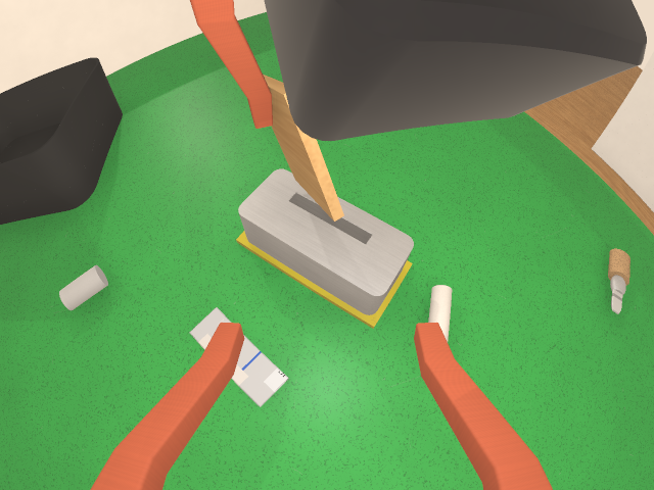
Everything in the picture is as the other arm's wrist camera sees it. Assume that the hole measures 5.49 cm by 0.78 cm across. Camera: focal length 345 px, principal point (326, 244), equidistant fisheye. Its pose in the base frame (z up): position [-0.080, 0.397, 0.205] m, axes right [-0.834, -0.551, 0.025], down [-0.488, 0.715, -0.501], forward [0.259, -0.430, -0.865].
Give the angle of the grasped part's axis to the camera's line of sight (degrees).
55°

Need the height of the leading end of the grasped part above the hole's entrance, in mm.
15.4 mm

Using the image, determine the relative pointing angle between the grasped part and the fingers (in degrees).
27°

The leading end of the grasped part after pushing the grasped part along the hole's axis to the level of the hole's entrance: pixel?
(317, 211)

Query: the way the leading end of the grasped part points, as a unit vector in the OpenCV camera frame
[0.29, 0.66, 0.69]

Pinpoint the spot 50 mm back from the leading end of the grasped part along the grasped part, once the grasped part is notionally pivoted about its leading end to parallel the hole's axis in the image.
(317, 128)

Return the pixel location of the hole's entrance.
(329, 216)

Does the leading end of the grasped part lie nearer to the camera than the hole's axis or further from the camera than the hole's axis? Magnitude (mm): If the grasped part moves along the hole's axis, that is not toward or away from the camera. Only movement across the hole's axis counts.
further, 3.3 mm

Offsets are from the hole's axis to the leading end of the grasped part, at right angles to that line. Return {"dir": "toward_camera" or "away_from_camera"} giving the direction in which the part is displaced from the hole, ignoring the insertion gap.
{"dir": "away_from_camera"}

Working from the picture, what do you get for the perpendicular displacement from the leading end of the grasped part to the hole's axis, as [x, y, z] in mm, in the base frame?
[-7.9, -1.1, 0.0]

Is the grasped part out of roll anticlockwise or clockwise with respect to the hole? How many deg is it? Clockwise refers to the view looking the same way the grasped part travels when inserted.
clockwise, 27°

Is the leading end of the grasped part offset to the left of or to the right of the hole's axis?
left

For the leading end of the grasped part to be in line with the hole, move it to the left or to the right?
right

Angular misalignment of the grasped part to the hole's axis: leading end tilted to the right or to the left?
right

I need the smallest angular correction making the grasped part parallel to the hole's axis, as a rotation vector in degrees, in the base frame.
[-1, -23, 0]

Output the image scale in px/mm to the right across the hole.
1.7

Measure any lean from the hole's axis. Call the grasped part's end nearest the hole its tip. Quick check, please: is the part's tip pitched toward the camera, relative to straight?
Yes

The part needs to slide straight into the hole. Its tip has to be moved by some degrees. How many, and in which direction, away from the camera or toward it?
14 degrees, away from the camera.

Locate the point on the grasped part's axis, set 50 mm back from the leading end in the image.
(285, 119)

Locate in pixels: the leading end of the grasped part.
(317, 196)

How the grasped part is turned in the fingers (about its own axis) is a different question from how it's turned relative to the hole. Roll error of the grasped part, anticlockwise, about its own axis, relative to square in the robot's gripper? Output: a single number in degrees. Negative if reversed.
7
